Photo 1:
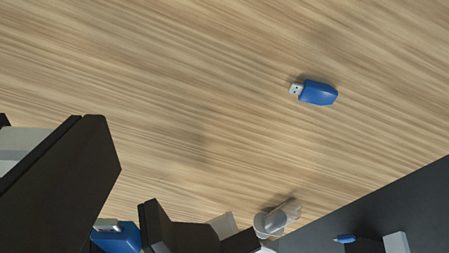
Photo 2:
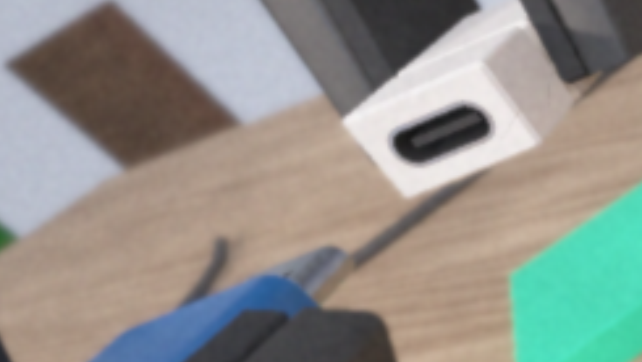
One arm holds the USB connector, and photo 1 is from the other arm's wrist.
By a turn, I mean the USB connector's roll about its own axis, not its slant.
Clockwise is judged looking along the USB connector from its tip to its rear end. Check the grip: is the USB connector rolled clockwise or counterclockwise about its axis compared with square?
Clockwise
